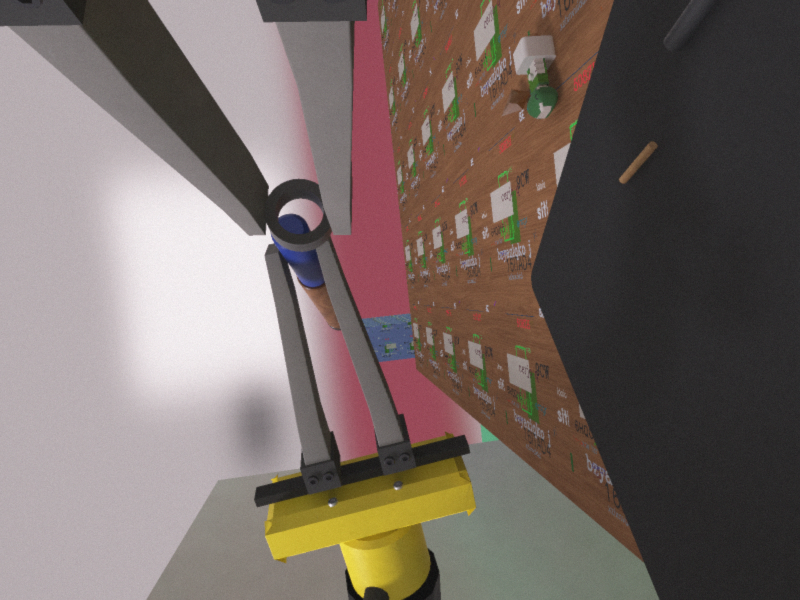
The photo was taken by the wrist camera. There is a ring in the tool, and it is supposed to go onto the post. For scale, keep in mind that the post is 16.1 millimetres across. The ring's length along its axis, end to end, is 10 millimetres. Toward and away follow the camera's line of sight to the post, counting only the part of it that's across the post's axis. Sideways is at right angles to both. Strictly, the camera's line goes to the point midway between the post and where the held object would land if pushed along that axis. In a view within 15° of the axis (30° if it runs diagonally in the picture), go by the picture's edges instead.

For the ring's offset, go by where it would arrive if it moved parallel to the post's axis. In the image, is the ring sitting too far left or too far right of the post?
Right
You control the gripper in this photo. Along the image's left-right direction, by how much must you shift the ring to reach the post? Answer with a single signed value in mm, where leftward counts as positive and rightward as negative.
+6.0 mm
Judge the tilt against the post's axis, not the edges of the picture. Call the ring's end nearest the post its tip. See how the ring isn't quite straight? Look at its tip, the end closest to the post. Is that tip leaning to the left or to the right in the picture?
Left
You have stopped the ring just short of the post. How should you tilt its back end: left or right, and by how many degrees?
Left, 5°
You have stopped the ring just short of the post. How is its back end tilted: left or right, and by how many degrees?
Right, 5°
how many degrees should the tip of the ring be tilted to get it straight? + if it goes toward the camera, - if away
+7°
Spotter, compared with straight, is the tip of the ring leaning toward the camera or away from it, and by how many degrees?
Away from the camera, 7°
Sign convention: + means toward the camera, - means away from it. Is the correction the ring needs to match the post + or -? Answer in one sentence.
The correction is -.
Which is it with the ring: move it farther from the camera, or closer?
Move it farther from the camera, 11.0 mm.
